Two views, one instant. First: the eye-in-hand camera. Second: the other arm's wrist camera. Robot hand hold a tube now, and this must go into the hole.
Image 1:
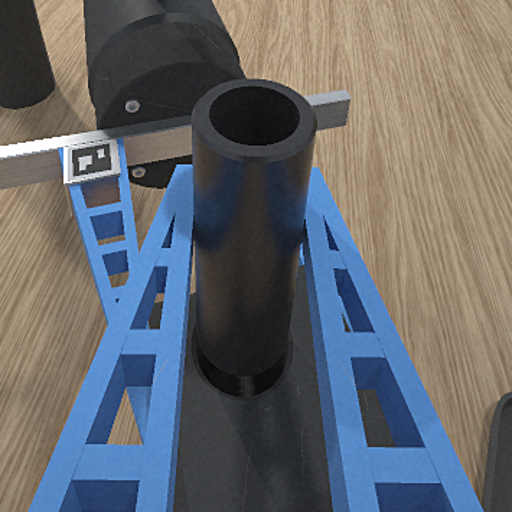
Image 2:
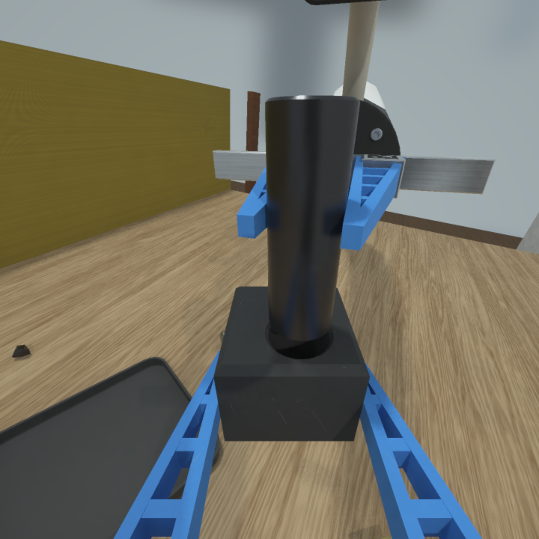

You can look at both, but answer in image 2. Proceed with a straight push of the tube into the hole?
Yes. It's lined up and straight, so slide it straight in.
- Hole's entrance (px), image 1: [242, 342]
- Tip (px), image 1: [242, 325]
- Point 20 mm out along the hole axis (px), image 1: [245, 285]
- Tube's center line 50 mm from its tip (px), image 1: [252, 146]
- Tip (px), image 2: [299, 318]
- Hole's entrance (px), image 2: [298, 332]
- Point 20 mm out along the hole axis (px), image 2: [301, 279]
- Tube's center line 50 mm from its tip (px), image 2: [309, 136]
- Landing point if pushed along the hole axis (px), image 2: [299, 333]
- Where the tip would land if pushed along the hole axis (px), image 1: [241, 341]
